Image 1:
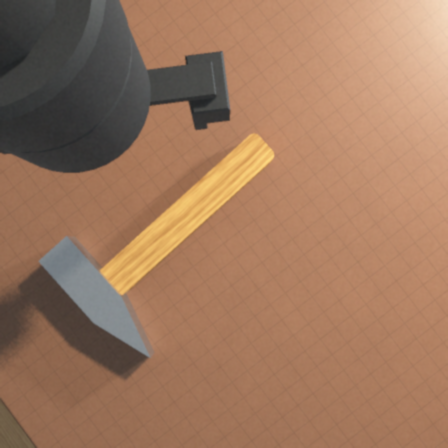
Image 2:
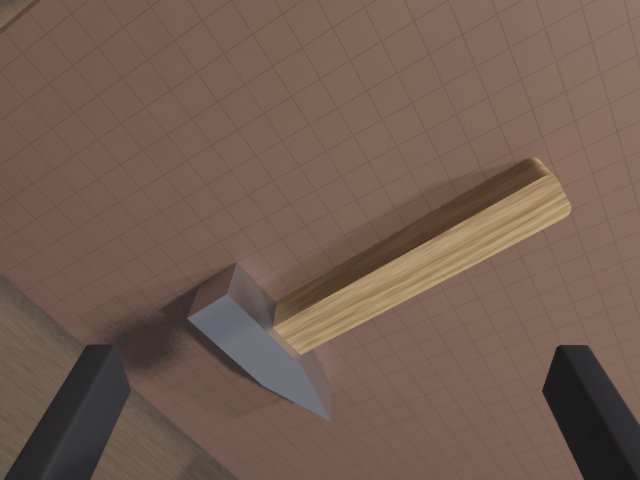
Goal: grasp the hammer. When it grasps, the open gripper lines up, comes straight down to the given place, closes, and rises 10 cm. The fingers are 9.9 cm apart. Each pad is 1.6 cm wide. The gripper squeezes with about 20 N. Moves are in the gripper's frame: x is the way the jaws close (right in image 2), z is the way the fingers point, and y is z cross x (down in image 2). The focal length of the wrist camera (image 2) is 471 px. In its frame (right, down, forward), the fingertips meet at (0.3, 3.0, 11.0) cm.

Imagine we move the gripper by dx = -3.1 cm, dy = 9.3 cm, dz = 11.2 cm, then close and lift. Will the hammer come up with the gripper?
Yes

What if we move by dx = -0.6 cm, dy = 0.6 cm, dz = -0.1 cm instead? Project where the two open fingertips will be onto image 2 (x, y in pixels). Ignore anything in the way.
(104, 392) and (519, 393)

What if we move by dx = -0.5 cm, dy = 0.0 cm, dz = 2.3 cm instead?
(136, 307) and (496, 306)

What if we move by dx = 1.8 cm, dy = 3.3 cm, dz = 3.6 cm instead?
(241, 355) and (538, 356)
